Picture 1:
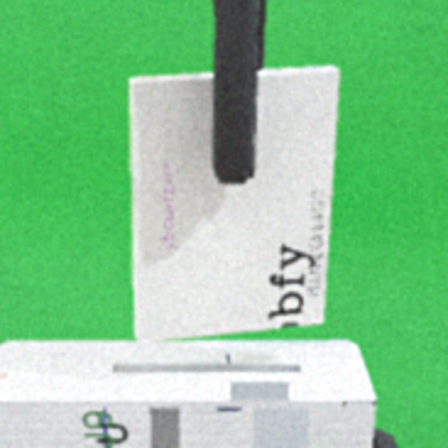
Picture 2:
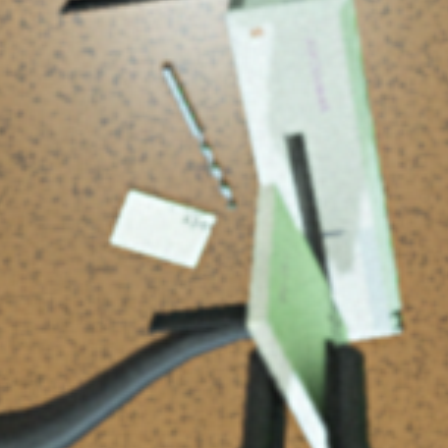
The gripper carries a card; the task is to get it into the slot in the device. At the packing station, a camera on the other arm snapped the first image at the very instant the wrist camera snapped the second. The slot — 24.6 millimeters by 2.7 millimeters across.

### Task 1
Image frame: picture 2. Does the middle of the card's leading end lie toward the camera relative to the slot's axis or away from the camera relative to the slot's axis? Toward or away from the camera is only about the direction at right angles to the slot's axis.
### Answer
Away
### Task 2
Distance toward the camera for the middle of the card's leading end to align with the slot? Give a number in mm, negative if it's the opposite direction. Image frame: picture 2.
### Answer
3
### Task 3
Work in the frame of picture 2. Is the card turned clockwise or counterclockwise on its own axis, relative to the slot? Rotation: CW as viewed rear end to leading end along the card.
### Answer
Counterclockwise
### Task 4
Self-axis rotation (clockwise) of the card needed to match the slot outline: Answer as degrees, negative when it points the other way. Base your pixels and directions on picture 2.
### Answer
14
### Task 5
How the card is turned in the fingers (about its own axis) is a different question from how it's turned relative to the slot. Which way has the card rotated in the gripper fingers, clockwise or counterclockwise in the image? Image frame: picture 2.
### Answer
Counterclockwise
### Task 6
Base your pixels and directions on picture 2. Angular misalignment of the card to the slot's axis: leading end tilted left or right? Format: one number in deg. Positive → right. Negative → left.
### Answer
0
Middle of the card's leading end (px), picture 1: (229, 330)
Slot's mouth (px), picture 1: (206, 368)
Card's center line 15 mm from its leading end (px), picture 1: (232, 217)
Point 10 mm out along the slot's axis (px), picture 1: (207, 297)
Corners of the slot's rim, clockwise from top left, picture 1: (112, 363), (300, 363), (302, 372), (111, 373)
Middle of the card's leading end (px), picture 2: (305, 259)
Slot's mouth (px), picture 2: (309, 217)
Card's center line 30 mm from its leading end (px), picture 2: (304, 400)
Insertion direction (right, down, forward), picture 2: [0.01, -0.46, 0.89]
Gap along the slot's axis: 6 mm
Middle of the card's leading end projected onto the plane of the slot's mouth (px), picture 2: (306, 236)
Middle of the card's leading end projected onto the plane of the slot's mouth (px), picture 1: (228, 371)
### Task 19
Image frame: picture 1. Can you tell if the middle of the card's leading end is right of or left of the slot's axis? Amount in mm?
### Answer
Right, 3 mm
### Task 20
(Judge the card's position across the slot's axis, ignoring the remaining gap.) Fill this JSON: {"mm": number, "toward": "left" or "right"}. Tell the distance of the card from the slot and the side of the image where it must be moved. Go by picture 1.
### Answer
{"mm": 3, "toward": "left"}
